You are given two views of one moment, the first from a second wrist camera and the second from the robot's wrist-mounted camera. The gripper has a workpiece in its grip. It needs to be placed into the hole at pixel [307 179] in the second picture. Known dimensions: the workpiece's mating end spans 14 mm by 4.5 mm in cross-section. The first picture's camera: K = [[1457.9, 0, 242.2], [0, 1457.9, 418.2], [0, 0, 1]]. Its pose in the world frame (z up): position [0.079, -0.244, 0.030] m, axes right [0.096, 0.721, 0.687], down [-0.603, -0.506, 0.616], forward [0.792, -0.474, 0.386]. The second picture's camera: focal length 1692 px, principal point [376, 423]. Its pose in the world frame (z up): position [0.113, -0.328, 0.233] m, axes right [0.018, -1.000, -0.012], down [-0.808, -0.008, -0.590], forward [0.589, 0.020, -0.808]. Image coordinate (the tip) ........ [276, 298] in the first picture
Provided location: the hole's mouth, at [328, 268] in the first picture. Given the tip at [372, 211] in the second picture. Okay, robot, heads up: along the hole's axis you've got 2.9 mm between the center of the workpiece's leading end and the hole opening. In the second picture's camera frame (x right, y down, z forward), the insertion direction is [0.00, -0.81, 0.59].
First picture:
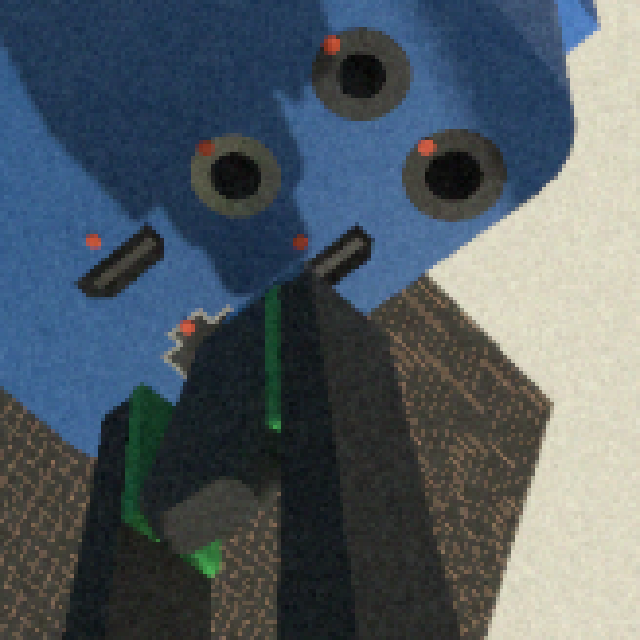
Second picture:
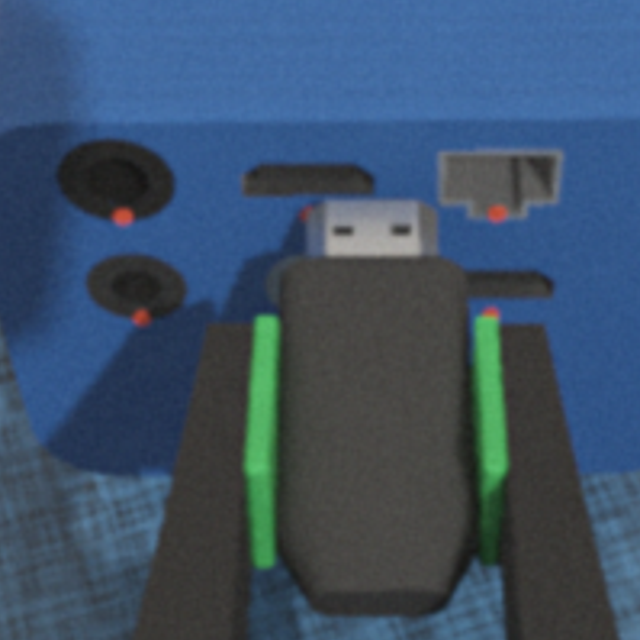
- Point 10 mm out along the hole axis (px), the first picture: [323, 310]
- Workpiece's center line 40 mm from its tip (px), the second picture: [378, 541]
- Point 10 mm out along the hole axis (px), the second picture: [305, 248]
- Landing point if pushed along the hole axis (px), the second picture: [372, 192]
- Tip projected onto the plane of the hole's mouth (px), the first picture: [278, 286]
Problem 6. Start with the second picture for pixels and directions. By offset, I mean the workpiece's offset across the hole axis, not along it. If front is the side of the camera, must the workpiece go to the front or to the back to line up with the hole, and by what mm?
To the front, 1.7 mm.
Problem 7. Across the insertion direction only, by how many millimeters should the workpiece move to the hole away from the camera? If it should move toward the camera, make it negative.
-1.7 mm
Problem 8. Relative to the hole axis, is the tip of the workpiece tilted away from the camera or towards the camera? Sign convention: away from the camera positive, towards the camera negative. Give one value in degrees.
-5.2
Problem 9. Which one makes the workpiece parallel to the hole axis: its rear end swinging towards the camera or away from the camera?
Towards
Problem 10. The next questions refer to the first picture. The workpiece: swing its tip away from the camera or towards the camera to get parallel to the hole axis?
Towards
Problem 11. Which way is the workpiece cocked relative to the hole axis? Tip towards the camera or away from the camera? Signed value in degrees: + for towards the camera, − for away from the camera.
-2.8
